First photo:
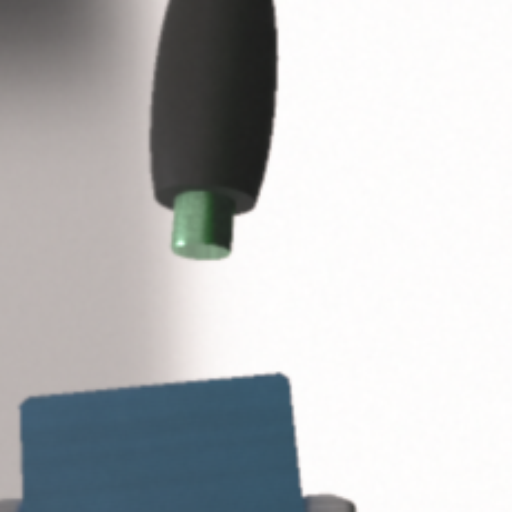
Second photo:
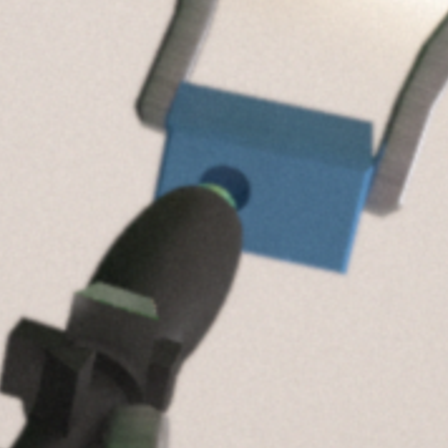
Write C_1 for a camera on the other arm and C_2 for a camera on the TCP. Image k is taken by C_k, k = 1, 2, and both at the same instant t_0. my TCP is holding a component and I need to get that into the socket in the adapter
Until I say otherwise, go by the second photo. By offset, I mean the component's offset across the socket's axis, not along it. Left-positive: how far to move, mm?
-1.3 mm
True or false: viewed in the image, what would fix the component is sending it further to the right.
True
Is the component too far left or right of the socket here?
left
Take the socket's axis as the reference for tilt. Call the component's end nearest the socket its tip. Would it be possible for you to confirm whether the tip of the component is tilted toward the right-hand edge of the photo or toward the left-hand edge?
It is tilted toward the right-hand edge.
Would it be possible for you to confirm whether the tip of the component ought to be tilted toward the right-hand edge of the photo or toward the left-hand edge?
It ought to be tilted toward the left-hand edge.
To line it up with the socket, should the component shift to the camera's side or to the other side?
the other side
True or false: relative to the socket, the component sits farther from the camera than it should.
False
